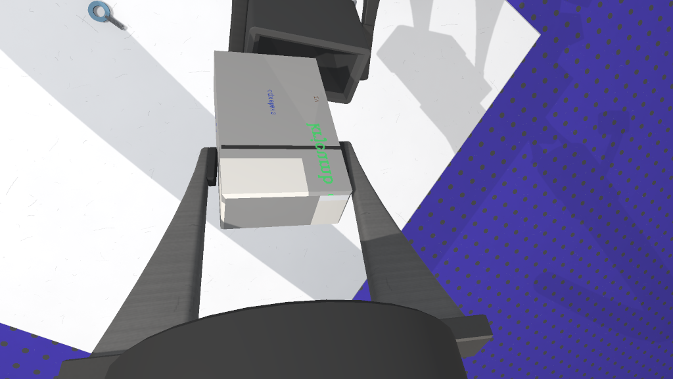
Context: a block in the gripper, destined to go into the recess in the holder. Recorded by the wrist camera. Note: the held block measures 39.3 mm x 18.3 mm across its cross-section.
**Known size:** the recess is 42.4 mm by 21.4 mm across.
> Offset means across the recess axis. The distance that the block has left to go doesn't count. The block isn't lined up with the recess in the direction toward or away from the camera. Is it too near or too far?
Too near

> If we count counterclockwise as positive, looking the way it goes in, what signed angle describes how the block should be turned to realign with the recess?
-4°

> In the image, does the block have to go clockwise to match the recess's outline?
Yes.

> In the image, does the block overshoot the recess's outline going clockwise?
No.

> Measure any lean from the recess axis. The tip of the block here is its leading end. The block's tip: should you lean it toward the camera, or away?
away

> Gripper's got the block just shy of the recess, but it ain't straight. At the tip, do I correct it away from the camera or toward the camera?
Away

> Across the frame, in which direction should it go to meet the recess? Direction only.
right

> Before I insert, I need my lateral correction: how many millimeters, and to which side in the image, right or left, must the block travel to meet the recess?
17 mm, right

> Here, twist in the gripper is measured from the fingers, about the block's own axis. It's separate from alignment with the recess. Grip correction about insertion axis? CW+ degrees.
-9°

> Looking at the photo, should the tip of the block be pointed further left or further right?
It should be pointed further right.

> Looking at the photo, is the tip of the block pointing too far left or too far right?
It's pointing too far left.

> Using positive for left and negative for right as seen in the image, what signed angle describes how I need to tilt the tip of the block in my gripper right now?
-3°
